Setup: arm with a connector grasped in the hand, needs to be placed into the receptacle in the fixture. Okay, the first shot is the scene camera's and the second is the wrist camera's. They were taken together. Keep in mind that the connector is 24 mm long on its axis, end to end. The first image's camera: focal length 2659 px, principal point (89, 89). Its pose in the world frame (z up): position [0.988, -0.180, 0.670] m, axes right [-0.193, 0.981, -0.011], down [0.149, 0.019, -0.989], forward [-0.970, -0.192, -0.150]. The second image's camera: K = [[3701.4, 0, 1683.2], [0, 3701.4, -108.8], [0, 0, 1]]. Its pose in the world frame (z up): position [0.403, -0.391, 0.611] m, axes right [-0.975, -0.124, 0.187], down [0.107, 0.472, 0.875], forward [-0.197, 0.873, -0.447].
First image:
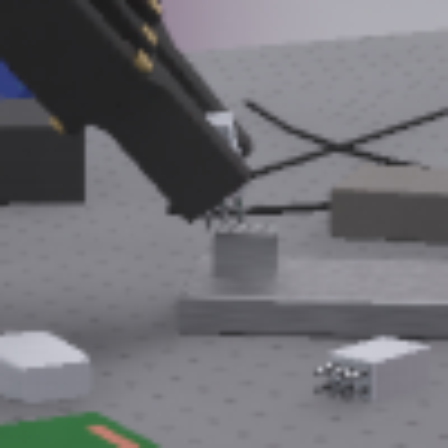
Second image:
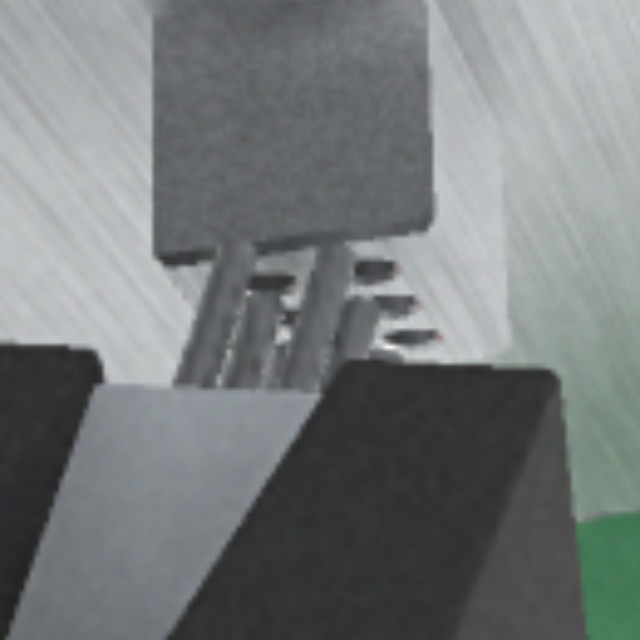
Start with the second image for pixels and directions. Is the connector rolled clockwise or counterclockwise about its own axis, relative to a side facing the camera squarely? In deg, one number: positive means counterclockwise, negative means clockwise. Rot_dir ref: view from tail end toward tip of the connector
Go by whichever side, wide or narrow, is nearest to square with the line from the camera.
22.9
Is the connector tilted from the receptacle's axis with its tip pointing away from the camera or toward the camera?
away
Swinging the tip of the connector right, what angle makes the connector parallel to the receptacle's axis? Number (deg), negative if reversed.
-15.5
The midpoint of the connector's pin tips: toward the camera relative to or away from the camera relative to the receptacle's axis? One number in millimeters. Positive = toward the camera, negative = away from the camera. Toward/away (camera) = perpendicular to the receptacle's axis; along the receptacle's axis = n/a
4.4
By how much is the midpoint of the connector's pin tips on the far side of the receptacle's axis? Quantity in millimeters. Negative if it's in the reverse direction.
-4.4
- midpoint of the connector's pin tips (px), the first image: (225, 222)
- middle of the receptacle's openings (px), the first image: (246, 229)
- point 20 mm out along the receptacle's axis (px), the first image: (245, 138)
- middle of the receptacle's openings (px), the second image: (339, 314)
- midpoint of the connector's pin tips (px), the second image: (314, 304)
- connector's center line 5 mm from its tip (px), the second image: (276, 425)
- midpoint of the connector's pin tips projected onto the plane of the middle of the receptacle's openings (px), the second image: (313, 268)
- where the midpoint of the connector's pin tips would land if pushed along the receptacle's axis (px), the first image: (225, 228)
